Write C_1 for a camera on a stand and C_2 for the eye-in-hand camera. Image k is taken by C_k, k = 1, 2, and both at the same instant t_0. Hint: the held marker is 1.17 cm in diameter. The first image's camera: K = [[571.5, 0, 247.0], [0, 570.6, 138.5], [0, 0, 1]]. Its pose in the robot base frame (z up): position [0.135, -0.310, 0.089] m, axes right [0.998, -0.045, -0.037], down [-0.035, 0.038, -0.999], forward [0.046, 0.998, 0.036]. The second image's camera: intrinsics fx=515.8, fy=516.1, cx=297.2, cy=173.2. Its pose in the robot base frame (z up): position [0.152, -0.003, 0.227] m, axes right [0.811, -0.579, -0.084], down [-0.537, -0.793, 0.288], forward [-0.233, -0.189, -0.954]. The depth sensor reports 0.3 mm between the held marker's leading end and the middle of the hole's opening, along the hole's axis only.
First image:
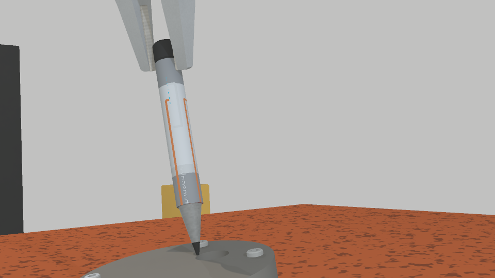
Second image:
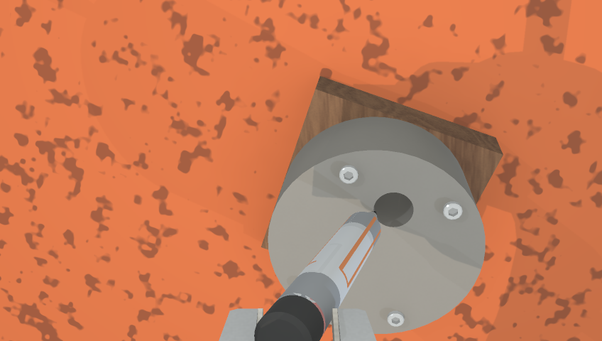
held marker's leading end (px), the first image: (197, 255)
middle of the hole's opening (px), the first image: (212, 255)
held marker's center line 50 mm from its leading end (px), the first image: (180, 142)
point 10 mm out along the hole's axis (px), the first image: (208, 231)
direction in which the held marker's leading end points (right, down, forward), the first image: [0.18, 0.95, -0.25]
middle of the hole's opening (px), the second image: (393, 210)
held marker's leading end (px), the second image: (374, 212)
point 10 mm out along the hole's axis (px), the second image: (394, 223)
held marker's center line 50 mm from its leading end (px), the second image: (342, 257)
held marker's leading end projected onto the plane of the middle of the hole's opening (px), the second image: (374, 212)
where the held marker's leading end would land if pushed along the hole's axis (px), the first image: (198, 255)

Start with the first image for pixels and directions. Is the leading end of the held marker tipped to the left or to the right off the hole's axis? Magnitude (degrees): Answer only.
0°

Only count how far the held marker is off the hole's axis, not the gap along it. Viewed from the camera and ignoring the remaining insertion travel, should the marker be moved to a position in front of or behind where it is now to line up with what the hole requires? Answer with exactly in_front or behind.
in_front

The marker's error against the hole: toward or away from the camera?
Away

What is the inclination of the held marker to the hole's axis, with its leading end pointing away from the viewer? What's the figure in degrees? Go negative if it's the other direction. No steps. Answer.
-17

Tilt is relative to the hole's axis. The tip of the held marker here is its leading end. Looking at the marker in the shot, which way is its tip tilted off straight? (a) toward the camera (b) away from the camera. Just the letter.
a

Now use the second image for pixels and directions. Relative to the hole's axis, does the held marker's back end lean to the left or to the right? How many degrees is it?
left, 10°

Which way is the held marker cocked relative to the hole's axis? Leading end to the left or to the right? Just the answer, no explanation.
right
